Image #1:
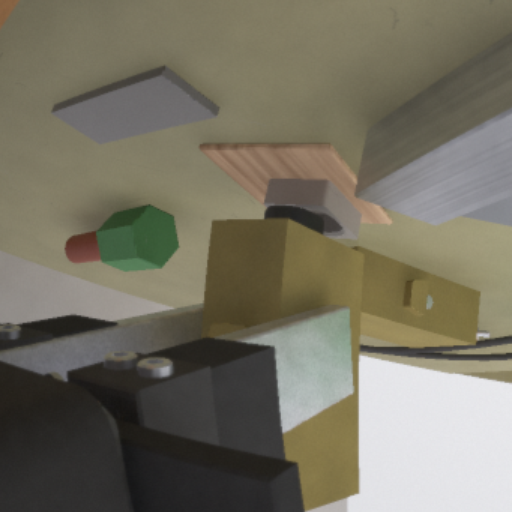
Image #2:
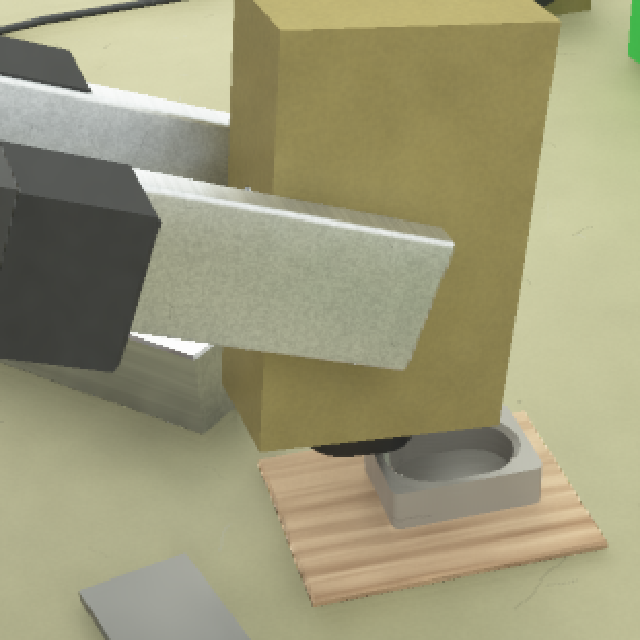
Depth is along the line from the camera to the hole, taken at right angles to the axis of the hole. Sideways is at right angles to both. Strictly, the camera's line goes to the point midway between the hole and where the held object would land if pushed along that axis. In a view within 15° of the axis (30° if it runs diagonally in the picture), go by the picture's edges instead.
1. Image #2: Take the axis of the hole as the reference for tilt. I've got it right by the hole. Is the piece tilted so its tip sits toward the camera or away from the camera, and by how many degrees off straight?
Tip toward the camera, 4°

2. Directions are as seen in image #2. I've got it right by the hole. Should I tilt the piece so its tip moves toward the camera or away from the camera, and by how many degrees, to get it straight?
Tip away from the camera, 4°

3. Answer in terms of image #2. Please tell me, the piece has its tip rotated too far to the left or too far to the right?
Too far to the left.

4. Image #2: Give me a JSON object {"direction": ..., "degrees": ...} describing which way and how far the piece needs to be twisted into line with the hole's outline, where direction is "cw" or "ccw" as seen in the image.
{"direction": "cw", "degrees": 4}

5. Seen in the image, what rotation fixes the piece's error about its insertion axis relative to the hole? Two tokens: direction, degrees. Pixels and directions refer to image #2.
clockwise 4

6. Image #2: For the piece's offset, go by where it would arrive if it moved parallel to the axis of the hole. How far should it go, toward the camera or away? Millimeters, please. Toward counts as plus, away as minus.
-1.3 mm

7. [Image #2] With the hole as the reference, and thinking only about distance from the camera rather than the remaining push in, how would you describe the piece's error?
Closer to the camera than the target

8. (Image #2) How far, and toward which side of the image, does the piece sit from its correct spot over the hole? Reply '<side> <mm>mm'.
left 16.8mm

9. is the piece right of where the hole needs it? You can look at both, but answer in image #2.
no

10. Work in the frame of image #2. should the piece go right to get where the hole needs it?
yes
